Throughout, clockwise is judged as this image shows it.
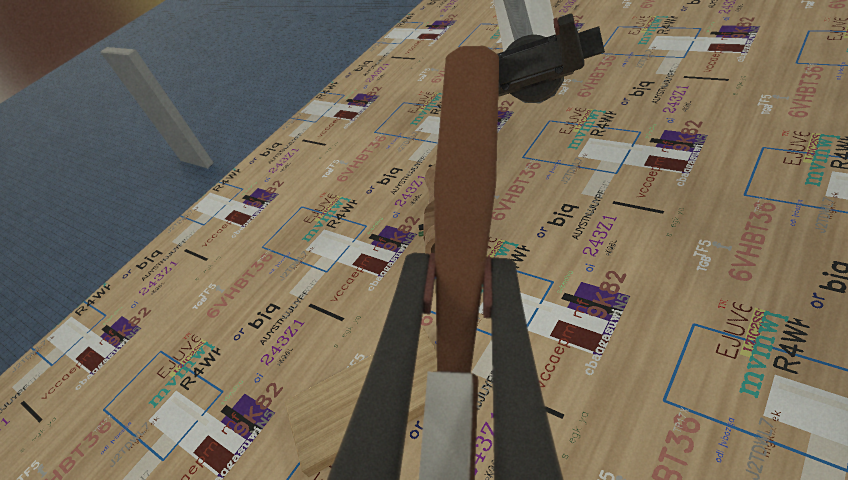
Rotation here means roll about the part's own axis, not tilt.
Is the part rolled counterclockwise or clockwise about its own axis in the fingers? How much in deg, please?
Counterclockwise, 5°

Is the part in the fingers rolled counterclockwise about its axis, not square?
Yes
